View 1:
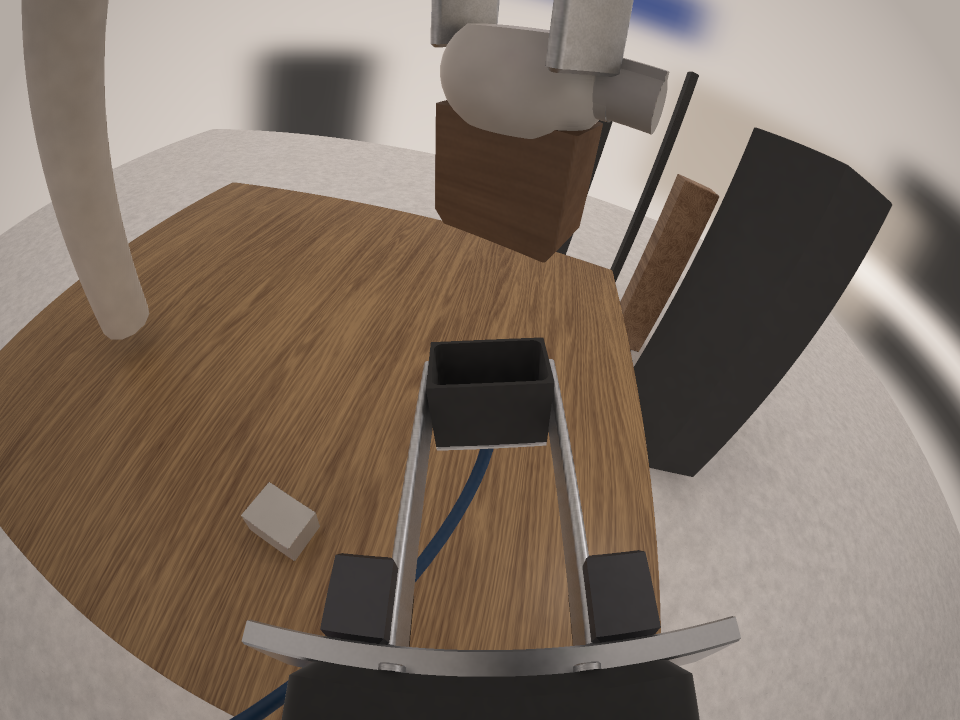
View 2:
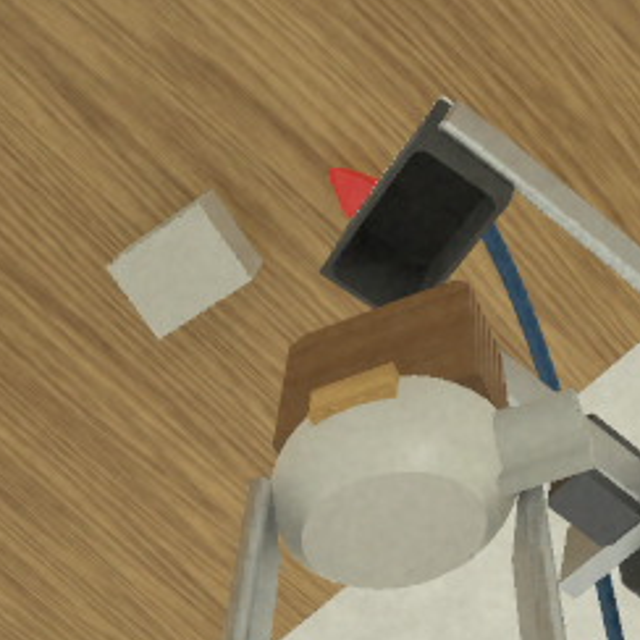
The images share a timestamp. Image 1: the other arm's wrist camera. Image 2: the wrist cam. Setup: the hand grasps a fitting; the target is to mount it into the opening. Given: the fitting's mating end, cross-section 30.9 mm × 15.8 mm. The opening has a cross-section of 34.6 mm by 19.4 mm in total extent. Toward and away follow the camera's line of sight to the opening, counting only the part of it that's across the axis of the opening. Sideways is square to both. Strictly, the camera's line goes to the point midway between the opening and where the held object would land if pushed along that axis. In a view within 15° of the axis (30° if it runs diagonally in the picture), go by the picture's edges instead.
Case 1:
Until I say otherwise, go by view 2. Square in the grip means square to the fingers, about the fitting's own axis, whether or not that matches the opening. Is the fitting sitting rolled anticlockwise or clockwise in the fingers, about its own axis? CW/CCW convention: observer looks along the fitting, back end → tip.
anticlockwise

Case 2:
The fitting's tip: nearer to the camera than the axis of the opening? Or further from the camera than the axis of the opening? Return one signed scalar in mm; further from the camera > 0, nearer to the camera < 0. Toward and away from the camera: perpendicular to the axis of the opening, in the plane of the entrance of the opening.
-4

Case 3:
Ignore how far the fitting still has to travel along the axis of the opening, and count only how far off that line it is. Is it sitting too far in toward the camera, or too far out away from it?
Too far in toward the camera

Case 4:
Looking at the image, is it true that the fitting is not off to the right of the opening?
No

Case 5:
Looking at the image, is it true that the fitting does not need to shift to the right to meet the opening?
Yes

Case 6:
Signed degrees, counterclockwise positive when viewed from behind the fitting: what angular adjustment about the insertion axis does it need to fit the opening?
+34

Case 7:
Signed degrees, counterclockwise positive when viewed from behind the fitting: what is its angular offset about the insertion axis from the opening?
-34

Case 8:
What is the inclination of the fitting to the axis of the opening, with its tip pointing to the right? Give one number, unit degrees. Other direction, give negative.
-11

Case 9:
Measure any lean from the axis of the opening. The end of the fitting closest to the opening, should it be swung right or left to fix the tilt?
It should be swung right.
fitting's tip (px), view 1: [505, 229]
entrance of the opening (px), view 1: [488, 361]
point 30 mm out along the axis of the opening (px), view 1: [486, 273]
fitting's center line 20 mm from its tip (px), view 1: [515, 150]
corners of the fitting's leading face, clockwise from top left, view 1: [442, 222], [473, 202], [568, 237], [544, 263]
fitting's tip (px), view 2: [395, 341]
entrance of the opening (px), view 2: [410, 238]
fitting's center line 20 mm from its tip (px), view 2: [394, 412]
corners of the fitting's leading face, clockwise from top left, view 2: [301, 335], [458, 278], [489, 348], [337, 400]
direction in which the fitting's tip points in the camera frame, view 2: [0.00, -0.63, 0.78]
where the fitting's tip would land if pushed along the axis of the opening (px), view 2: [440, 233]
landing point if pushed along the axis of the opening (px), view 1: [505, 369]
